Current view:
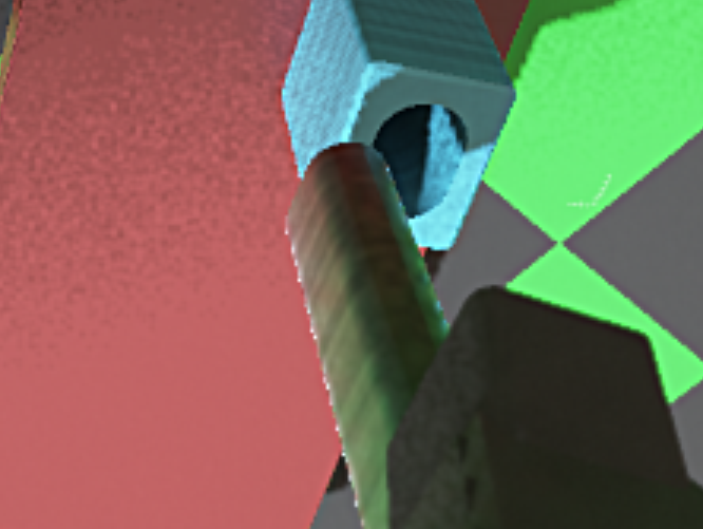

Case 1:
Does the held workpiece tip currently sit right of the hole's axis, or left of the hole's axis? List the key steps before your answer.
Leading end at (337, 199), hole at (413, 163)
Gap along the axis ≈ 5.4 mm
Pushed straight in, it lands at (324, 148)
Its miss has a component of 81.2 px left
Scale that way ≈ 16.01 px/mm
Offset = 81.2 / 16.01 = 5.1 mm
=> left
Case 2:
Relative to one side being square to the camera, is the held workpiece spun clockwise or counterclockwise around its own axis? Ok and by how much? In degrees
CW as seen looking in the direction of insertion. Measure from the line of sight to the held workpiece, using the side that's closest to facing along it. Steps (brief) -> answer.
Across its leading end, its midline runs from (296, 190) to (376, 208)
Square to the camera, that would run from (295, 212) to (378, 186)
So it's rolled about 35° clockwise
=> clockwise, 35 degrees
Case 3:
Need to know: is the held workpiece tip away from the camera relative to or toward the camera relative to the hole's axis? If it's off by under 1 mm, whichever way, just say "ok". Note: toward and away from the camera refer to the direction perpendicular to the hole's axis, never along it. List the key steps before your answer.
Leading end at (337, 199), hole at (413, 163)
Gap along the axis ≈ 5.4 mm
Pushed straight in, it lands at (324, 148)
Its miss has a component of 39.2 px toward the camera
Scale that way ≈ 12.92 px/mm
Offset = 39.2 / 12.92 = 3.0 mm
=> toward
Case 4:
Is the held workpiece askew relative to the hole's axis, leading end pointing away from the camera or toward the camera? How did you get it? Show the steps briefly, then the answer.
Leading end at (337, 199)
10 mm back along its center line: (368, 300)
If it were straight, that would be at (365, 308)
The difference has a component of 7.1 px toward the camera
At about 13.99 px/mm, that's 7.1 / 13.99 = 0.5 mm
Its tail end leans asin(0.5 / 10) = 3° that way, so its leading end points away from the camera
=> away
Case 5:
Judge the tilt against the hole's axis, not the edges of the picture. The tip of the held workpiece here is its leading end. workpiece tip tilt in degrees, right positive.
-2
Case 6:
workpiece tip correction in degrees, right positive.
2
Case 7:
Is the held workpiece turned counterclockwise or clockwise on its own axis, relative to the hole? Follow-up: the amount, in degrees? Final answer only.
clockwise, 4 degrees
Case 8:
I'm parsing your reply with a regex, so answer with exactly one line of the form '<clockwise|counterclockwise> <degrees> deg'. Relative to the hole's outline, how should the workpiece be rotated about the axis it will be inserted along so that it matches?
counterclockwise 4 deg
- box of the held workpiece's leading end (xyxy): [285, 142, 388, 254]
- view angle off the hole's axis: 37 degrees
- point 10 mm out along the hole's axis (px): (446, 261)
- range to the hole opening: 9.8 cm
